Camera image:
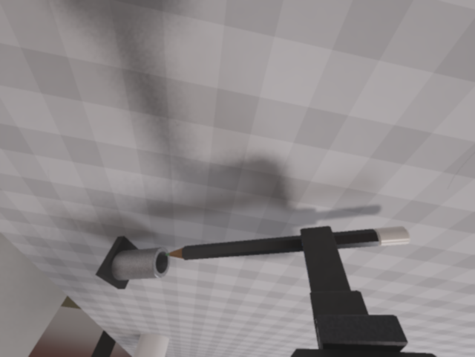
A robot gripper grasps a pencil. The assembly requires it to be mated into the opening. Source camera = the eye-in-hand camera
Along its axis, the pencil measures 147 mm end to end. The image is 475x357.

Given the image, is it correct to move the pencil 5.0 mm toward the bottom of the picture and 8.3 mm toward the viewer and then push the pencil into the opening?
No. That move goes the wrong way. Shift the pencil 5.0 mm toward the bottom of the picture and 8.3 mm away from the viewer. Then guide it straight in.

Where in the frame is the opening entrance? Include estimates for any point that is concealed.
(162, 262)

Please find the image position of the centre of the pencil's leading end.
(165, 254)

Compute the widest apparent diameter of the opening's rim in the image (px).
22

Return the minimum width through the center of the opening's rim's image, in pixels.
12

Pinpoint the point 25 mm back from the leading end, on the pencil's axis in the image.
(198, 251)

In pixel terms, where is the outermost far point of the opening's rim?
(168, 261)

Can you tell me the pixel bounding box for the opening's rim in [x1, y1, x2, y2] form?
[155, 251, 168, 273]

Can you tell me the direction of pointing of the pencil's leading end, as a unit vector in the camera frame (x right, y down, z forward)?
[-0.96, 0.16, 0.24]

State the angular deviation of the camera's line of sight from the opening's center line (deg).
55

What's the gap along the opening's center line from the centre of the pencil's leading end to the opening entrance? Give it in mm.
8.4 mm

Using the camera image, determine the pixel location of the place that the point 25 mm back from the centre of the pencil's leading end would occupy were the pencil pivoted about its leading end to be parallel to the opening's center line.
(198, 251)

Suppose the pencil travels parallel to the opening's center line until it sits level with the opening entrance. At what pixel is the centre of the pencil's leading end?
(155, 255)
